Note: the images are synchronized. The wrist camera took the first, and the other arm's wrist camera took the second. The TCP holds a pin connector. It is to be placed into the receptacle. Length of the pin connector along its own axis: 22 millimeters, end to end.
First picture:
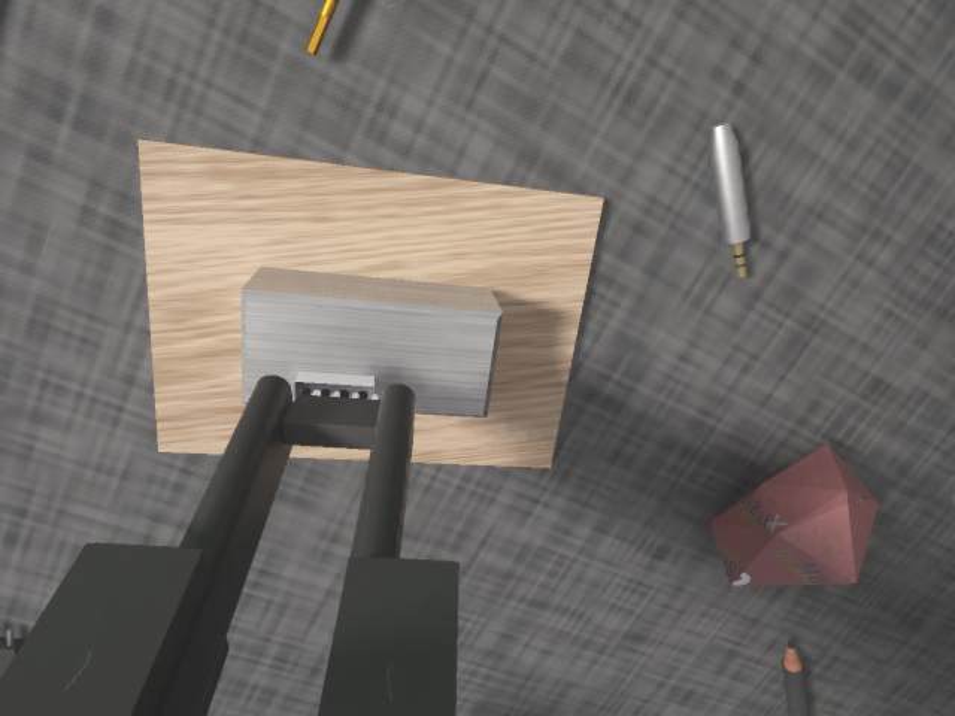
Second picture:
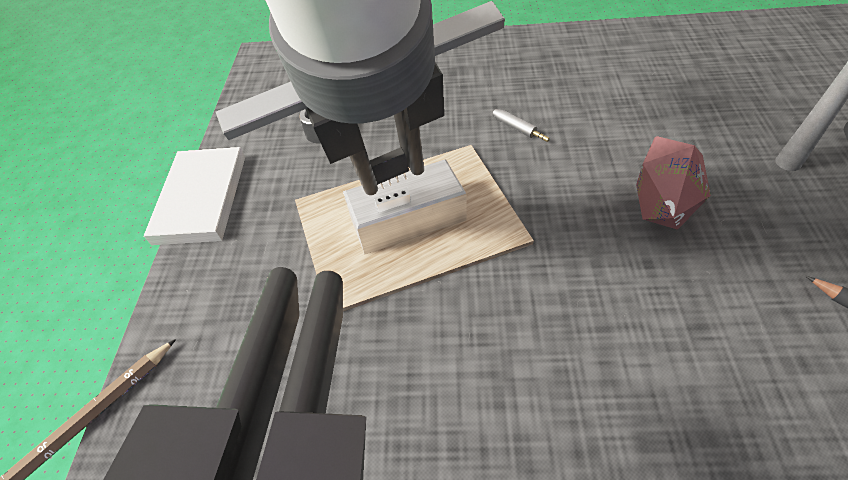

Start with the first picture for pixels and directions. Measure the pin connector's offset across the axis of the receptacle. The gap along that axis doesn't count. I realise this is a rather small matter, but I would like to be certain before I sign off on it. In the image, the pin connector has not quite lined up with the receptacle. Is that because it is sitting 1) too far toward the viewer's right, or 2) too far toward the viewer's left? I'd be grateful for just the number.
1
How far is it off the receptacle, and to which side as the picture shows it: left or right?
3.0 mm to the right
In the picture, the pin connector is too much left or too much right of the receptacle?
Too much right
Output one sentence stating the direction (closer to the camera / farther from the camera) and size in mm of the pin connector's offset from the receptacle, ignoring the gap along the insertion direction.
The pin connector is 3.6 mm closer to the camera.
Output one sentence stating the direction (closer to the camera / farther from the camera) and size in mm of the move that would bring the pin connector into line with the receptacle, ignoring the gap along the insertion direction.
Move it 3.6 mm farther from the camera.
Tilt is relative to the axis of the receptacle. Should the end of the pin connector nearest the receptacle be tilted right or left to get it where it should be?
left
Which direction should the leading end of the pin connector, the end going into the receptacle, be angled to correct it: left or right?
left
